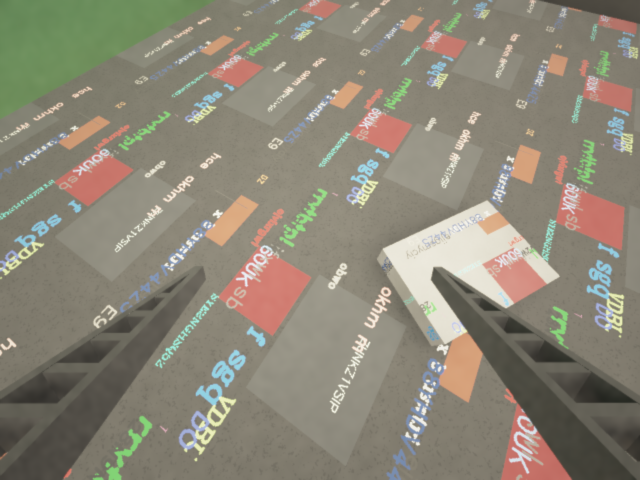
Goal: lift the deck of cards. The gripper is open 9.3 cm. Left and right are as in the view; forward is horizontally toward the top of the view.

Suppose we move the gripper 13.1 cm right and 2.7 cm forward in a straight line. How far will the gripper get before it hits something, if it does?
All the way
